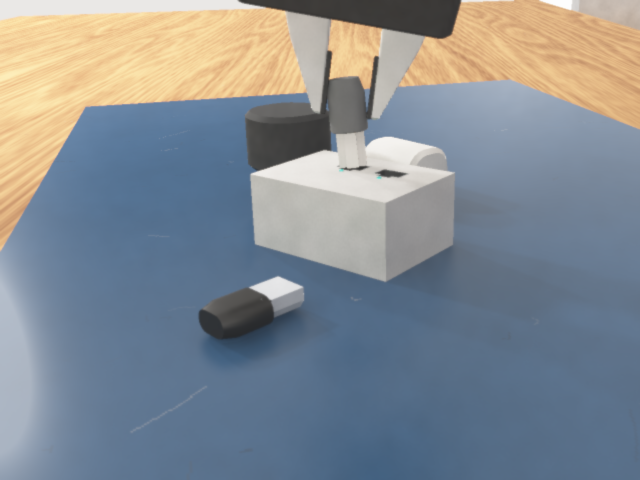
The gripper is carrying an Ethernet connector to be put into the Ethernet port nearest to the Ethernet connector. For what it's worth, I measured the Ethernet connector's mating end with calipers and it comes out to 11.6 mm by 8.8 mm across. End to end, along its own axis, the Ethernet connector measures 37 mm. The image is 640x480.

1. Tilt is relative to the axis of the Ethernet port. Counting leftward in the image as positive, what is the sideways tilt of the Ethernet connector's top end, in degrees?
5°
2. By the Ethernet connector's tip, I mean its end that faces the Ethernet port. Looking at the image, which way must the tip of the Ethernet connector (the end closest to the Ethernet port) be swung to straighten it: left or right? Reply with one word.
left
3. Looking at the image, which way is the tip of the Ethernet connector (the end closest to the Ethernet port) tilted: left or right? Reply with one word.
right
